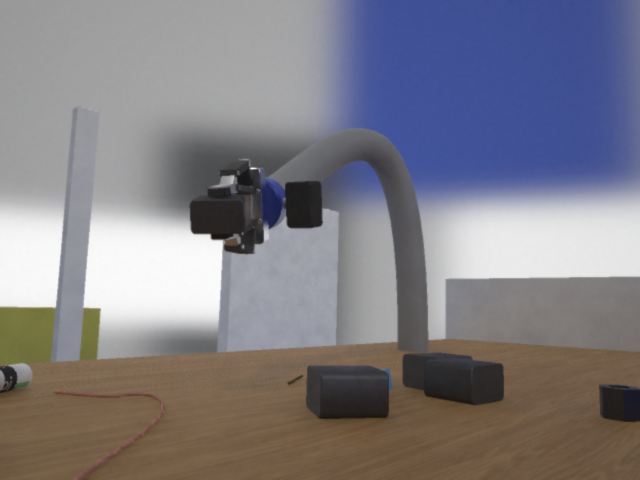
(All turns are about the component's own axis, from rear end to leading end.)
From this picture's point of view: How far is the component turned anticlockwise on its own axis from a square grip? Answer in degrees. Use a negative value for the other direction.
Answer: -2

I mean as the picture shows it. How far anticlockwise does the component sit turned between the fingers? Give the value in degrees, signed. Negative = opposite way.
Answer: -2
